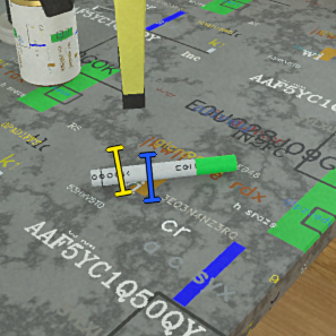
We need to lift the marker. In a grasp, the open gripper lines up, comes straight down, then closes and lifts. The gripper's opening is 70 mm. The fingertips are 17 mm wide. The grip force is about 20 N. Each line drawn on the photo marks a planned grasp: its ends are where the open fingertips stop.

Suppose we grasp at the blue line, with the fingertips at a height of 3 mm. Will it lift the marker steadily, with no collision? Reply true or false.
true
